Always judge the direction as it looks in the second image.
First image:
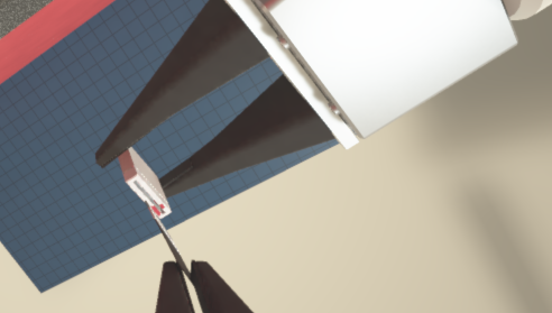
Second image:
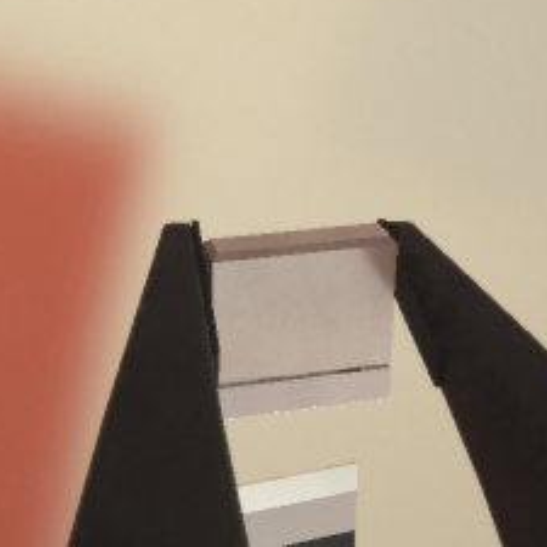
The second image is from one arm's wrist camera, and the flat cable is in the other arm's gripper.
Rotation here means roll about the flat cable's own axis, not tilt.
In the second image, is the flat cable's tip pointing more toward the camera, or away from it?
toward

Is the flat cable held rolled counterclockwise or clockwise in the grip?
clockwise

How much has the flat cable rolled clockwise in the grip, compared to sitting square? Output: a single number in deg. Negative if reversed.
30
